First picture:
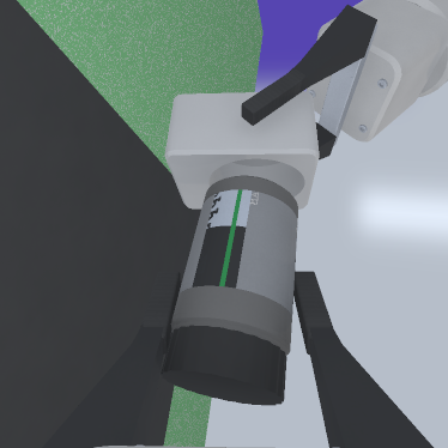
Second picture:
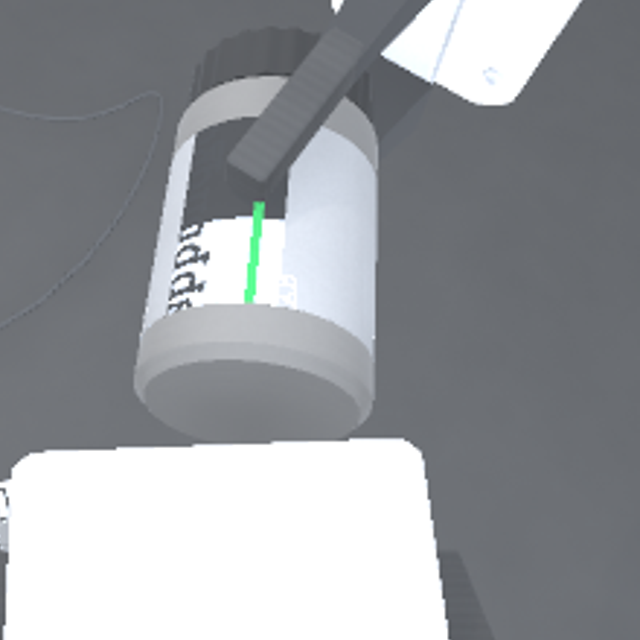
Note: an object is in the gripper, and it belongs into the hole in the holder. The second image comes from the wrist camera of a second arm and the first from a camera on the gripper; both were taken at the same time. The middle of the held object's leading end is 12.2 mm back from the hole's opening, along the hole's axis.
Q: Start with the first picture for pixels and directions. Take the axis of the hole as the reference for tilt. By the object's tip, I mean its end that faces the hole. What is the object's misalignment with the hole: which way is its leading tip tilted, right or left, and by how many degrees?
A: Right, 7 degrees
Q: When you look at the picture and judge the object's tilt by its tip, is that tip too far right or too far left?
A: The tip is too far right.
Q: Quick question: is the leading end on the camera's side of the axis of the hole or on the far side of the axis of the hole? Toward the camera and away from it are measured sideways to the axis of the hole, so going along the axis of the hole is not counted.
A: camera's side
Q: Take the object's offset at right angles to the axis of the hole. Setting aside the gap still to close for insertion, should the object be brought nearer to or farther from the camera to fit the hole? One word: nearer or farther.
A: farther
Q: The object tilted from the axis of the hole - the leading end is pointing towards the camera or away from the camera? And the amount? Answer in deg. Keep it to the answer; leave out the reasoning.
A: 9° away
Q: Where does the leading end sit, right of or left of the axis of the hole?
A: left
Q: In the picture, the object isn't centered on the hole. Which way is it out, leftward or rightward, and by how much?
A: Leftward, 2 mm
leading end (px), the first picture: [251, 202]
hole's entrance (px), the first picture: [256, 184]
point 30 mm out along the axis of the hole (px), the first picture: [256, 247]
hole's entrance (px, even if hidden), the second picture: [218, 482]
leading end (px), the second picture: [250, 409]
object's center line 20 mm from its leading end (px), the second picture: [260, 305]
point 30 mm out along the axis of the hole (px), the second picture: [209, 305]
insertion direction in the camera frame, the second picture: [0.05, 0.91, -0.42]
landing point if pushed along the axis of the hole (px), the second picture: [255, 483]
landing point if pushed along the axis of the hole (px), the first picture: [251, 178]
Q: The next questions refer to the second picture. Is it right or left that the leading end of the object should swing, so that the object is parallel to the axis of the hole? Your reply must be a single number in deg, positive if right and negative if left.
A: 9
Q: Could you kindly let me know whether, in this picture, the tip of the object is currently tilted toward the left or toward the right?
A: The tip is tilted toward the left.
